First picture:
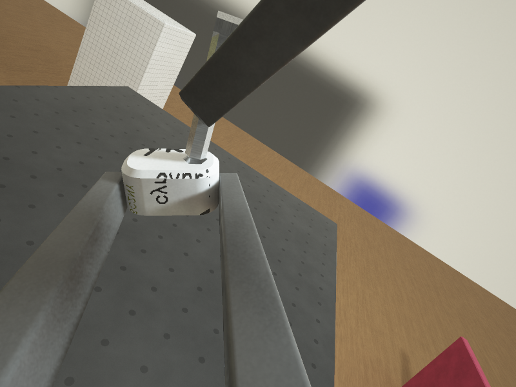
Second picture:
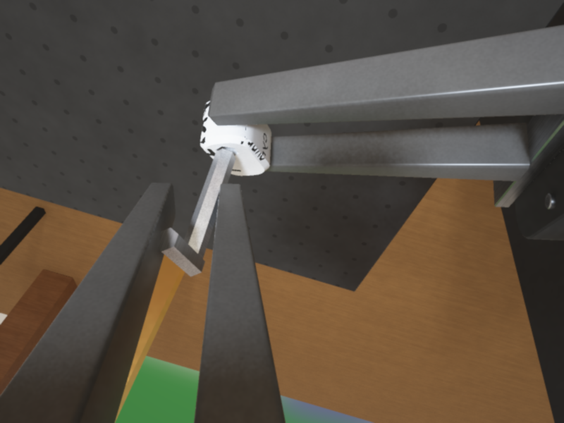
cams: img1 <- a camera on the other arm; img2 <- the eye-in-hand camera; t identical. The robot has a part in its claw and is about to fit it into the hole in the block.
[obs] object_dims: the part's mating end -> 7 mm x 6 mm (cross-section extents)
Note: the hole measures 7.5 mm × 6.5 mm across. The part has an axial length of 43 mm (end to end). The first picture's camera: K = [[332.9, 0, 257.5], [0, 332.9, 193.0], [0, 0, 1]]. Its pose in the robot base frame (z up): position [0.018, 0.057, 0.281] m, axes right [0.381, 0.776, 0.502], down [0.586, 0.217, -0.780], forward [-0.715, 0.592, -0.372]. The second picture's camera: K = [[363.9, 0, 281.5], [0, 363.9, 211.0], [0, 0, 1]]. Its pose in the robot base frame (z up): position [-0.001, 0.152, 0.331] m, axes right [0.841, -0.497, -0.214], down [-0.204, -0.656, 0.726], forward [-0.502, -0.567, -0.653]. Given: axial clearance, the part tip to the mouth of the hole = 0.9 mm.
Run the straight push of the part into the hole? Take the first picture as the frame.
Not yet. Tilt the part's tail end 14 deg left and 5 deg toward the camera, pivoting on its tip. Roll it 2 deg counterclockwise, as seen from its tail end. Then push it straight in.
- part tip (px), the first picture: (195, 156)
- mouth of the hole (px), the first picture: (195, 158)
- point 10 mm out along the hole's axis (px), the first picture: (194, 130)
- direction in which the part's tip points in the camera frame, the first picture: [-0.30, 0.86, 0.41]
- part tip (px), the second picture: (226, 154)
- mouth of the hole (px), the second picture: (227, 151)
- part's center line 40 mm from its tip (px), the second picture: (189, 261)
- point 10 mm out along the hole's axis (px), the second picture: (224, 178)
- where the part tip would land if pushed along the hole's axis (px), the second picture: (226, 151)
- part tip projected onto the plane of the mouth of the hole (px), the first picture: (195, 158)
